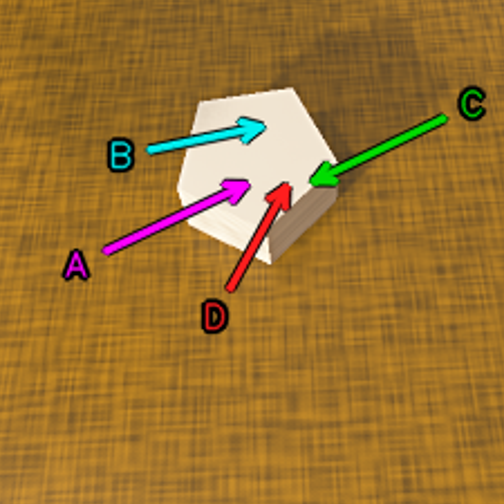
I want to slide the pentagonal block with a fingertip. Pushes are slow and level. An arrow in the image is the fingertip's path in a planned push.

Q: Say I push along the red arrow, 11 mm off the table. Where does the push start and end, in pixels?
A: From [230, 288] to [286, 187]

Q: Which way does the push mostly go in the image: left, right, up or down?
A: up

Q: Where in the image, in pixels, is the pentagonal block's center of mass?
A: [257, 172]

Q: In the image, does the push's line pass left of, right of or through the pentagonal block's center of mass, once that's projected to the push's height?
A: Right of it

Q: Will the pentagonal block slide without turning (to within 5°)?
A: No.
